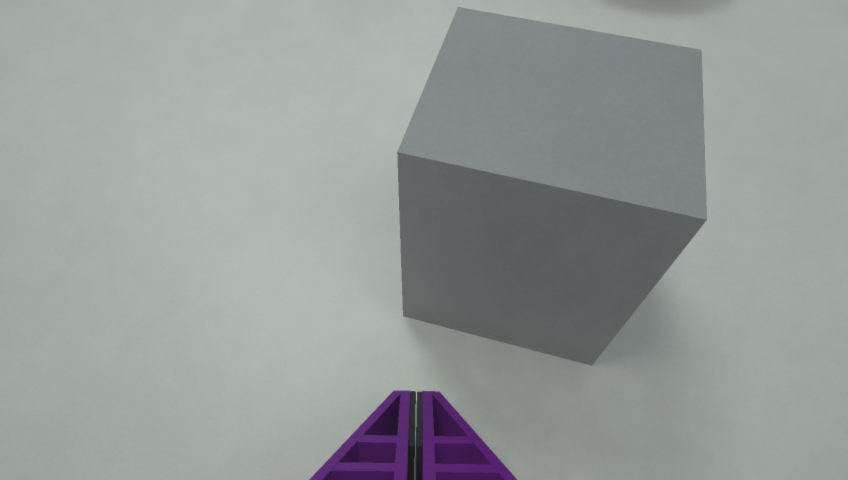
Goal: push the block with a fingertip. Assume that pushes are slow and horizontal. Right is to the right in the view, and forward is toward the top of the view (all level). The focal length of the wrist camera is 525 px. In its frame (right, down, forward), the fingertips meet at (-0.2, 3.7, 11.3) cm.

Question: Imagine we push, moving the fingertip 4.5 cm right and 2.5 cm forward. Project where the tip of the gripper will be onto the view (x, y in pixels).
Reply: (601, 309)

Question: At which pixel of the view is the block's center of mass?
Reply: (530, 202)

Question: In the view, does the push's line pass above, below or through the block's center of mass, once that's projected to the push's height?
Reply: Below it

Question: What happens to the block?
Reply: It slides, and turns counterclockwise by about 25° (seen from above).
